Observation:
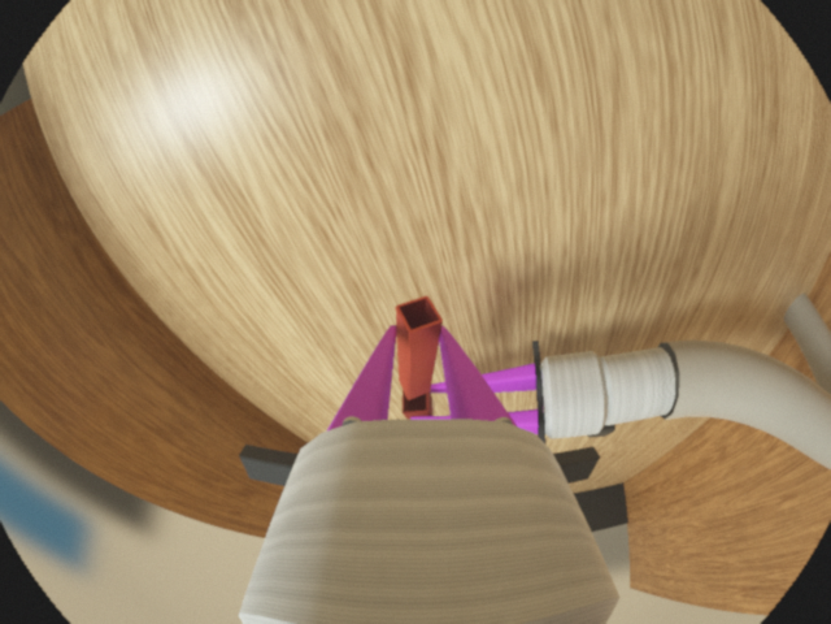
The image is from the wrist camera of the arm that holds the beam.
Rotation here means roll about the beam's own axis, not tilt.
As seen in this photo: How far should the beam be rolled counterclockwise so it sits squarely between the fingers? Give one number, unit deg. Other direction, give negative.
-25

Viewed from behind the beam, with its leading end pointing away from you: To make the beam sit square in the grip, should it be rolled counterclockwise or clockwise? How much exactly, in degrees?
25° clockwise

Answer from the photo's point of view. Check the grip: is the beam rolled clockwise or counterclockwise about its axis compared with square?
counterclockwise

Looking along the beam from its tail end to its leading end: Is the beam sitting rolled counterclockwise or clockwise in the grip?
counterclockwise
